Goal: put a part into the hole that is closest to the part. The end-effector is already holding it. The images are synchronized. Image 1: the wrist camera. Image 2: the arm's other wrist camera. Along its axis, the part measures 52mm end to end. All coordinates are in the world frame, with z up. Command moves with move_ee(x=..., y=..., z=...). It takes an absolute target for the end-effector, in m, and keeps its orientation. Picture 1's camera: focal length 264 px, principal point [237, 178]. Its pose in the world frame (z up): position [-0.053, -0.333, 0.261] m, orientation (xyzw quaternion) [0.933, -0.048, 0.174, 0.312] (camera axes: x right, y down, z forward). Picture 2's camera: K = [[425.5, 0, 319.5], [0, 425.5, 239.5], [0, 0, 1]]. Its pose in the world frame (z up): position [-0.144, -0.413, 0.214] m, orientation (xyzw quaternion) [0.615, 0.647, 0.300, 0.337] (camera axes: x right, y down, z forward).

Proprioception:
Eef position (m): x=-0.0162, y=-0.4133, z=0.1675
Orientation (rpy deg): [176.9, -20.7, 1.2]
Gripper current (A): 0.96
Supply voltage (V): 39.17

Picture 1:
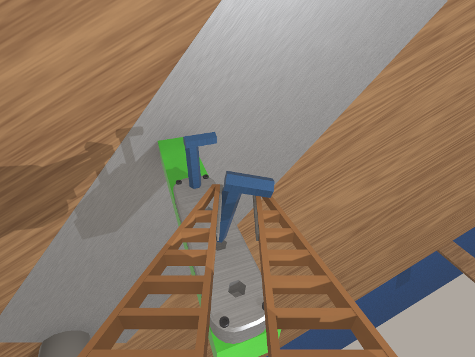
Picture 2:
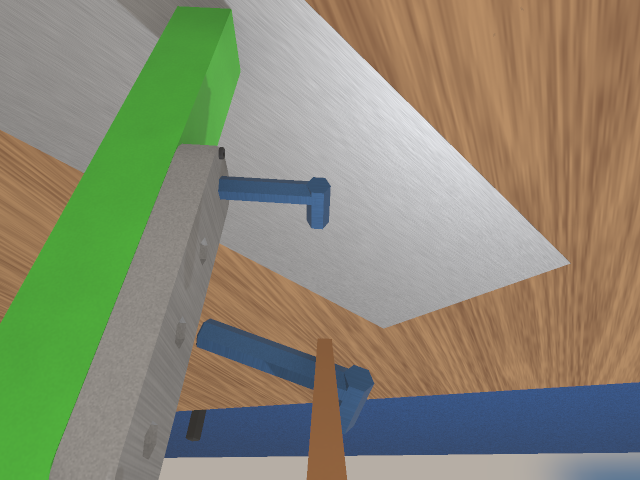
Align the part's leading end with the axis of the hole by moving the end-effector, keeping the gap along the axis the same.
move_ee(x=-0.0159, y=-0.4133, z=0.1681)
